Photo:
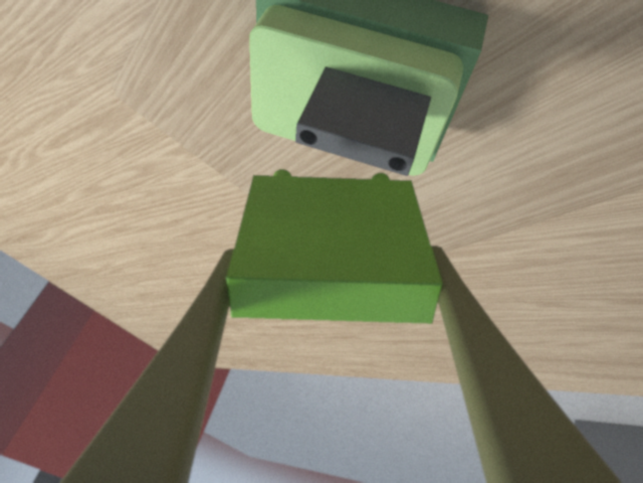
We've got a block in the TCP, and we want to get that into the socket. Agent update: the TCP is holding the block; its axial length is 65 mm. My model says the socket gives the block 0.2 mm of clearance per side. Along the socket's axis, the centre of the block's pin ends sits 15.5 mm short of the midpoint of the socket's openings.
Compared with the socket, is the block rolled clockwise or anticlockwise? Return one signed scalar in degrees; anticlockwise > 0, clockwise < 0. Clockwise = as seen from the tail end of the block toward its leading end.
+7
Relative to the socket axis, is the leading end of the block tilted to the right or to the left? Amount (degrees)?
Left, 11°
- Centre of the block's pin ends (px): [331, 178]
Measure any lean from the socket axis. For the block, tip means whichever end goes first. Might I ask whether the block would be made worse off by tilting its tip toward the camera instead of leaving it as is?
No
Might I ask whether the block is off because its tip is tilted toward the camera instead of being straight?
No
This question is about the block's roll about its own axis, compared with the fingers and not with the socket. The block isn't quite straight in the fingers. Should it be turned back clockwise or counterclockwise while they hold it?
It should be turned back counterclockwise, 3 degrees.
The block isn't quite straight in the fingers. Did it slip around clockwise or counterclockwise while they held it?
It slipped around clockwise, 3 degrees.
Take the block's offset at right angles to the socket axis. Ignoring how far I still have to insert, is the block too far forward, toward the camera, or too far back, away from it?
It's too far back.
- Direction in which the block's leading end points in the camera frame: [0.01, -0.59, 0.81]
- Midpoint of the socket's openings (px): [352, 150]
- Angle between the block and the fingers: 0°
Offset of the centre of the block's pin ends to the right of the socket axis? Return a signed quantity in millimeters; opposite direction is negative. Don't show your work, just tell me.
-3.6
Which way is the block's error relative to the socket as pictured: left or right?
Left
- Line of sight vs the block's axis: 29°
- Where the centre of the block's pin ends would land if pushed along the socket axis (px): [343, 149]
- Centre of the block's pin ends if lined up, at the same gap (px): [341, 180]
